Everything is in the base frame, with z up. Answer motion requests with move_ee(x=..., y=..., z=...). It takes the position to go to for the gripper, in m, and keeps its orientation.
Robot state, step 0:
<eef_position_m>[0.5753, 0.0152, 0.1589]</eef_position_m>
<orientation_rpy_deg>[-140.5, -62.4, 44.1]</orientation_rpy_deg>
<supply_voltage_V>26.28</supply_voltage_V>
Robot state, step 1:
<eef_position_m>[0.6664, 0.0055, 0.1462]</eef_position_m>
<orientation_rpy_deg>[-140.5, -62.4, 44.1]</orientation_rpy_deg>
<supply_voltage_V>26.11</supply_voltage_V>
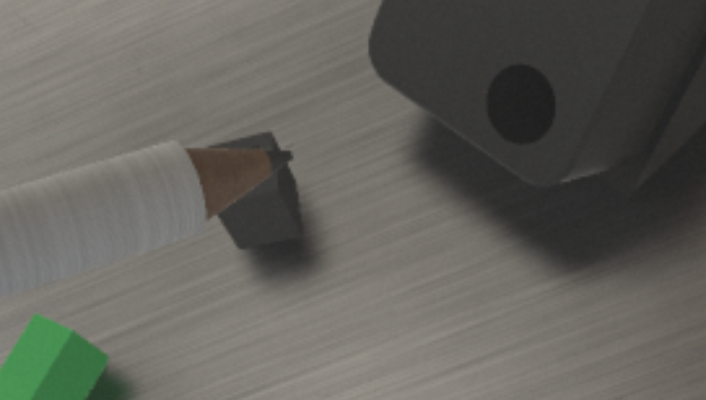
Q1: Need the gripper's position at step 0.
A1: [0.5753, 0.0152, 0.1589]
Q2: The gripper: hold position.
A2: move_ee(x=0.6664, y=0.0055, z=0.1462)
